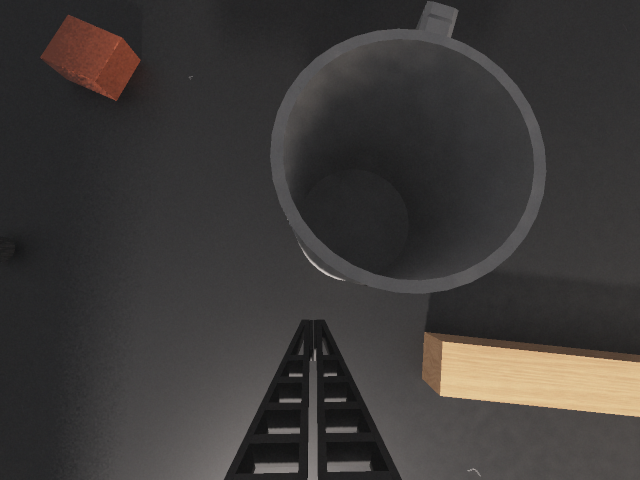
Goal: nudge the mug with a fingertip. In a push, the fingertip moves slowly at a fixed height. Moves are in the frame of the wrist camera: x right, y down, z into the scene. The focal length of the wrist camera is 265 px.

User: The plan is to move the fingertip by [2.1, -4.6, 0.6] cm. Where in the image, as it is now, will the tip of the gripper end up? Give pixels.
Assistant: [358, 222]

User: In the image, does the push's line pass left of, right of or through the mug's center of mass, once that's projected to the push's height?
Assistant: Through it

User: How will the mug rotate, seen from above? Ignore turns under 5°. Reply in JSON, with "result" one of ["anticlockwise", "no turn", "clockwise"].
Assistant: {"result": "no turn"}

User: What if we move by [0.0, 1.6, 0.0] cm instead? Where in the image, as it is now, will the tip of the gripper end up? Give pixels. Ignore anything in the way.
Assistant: [313, 361]

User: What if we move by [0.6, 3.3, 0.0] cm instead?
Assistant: [327, 400]

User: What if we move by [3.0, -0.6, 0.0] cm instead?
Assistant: [381, 312]

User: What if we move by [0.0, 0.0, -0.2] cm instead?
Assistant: [313, 326]
